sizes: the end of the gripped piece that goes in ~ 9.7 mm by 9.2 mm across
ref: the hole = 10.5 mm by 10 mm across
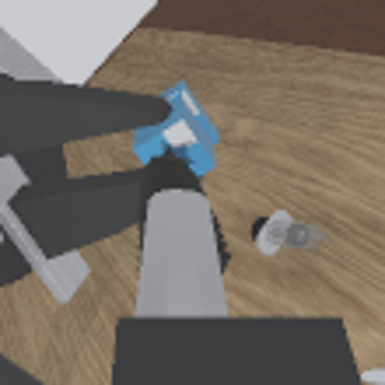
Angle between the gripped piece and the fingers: 10 degrees
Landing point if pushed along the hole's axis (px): [167, 158]
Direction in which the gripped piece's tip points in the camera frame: [-0.07, -0.30, 0.95]
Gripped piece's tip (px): [167, 163]
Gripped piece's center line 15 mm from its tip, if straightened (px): [167, 188]
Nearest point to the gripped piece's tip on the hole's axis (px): [175, 163]
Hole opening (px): [174, 158]
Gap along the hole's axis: 3.4 mm
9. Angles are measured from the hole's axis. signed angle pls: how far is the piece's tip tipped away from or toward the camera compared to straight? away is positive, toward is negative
+10°
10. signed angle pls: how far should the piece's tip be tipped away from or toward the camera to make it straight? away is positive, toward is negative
-10°
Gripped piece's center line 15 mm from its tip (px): [170, 178]
